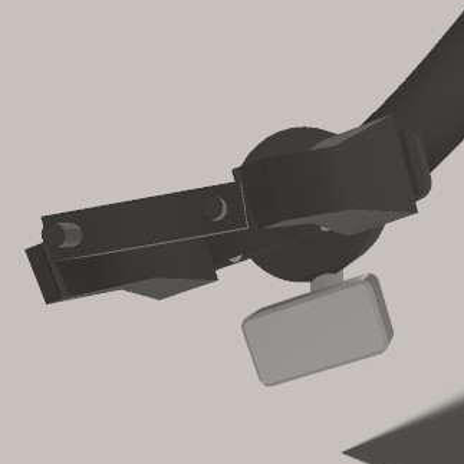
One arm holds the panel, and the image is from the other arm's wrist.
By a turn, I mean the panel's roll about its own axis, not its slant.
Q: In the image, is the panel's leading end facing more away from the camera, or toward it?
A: toward
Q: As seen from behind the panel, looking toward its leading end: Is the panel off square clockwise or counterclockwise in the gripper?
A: counterclockwise
